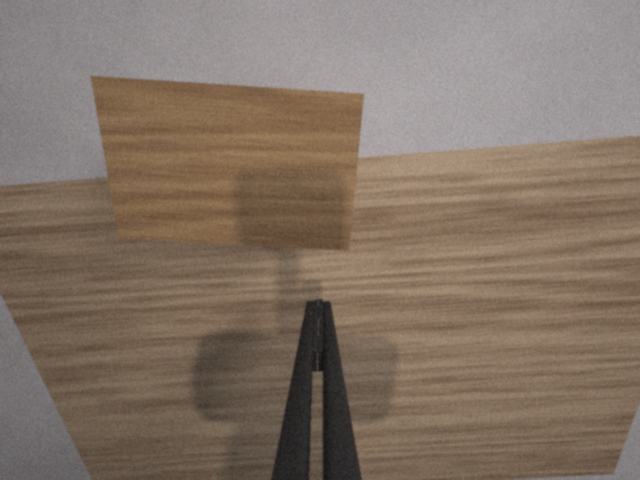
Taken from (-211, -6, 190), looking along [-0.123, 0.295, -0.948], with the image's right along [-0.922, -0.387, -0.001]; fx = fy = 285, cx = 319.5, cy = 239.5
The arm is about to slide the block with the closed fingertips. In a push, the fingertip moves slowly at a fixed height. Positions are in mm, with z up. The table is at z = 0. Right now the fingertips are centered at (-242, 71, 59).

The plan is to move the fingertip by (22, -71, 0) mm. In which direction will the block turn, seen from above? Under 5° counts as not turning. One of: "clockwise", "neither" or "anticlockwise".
anticlockwise

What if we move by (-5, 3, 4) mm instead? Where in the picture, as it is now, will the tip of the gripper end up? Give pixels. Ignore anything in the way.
(324, 321)

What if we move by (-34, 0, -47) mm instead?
(364, 289)

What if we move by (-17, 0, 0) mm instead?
(347, 319)

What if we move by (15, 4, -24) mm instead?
(293, 284)
